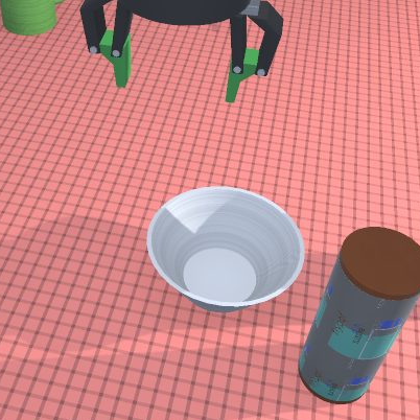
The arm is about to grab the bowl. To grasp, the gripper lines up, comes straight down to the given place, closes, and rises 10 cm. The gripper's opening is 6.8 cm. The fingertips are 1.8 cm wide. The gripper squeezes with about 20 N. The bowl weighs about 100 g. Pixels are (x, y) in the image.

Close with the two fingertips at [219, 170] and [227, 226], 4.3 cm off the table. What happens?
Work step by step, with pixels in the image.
Way in: clear.
The fingers overlap it by 0.6 cm from their tips.
Width at the pads: 0.8 cm
Once gripped, the pads press on it about 15° from head-on.
Weight: about 100 g
Center of mass: [221, 262], 5.8 cm horizontally from the middle of where it's gripped
That's more twist than the pads can resist.
Answer: It swings in the fingers, since they grip too far from its center of mass.
